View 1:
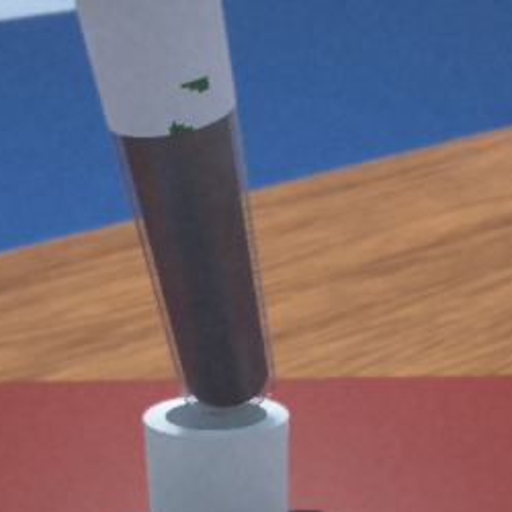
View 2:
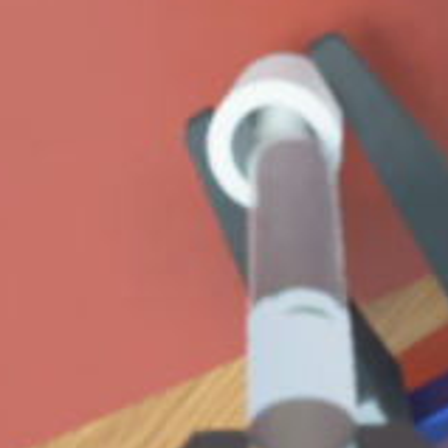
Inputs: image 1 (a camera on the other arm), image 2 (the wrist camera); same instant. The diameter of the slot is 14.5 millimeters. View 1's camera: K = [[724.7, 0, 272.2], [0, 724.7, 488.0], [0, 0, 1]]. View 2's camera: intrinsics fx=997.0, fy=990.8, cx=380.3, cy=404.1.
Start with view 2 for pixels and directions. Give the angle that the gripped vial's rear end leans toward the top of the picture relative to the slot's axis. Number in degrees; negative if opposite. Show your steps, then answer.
Leading end at (292, 162)
50 mm back along its center line: (301, 411)
If it were straight, that would be at (270, 267)
The difference has a component of 159.1 px toward the bottom of the picture
At about 7.98 px/mm, that's 159.1 / 7.98 = 19.9 mm
Its rear end leans asin(19.9 / 50) = 23° that way, so its leading end points toward the top of the picture
=> -23
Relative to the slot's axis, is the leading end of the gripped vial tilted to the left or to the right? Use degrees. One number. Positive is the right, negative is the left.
-3
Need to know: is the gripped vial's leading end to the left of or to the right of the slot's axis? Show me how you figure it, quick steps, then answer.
Leading end at (292, 162), slot at (275, 149)
Gap along the axis ≈ 4.3 mm
Pushed straight in, it lands at (293, 156)
Its miss has a component of 18.2 px to the right
Scale that way ≈ 6.38 px/mm
Offset = 18.2 / 6.38 = 2.9 mm
=> right
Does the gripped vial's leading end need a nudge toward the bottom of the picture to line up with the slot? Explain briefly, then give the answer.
Leading end at (292, 162), slot at (275, 149)
Gap along the axis ≈ 4.3 mm
Pushed straight in, it lands at (293, 156)
Its miss has a component of 7.5 px toward the bottom of the picture
Scale that way ≈ 6.39 px/mm
Offset = 7.5 / 6.39 = 1.2 mm
=> no
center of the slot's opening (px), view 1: (216, 414)
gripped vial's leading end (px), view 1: (229, 388)
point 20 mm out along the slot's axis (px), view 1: (211, 266)
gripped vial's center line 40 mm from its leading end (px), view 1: (161, 60)
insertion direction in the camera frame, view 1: [0.00, 0.92, 0.39]
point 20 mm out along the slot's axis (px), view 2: (265, 180)
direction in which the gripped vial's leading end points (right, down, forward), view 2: [-0.08, -0.76, 0.64]
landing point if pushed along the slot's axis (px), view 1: (230, 419)
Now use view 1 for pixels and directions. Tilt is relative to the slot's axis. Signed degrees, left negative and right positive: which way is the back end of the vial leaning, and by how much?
-9°
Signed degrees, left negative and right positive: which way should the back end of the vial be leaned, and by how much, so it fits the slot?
+9°
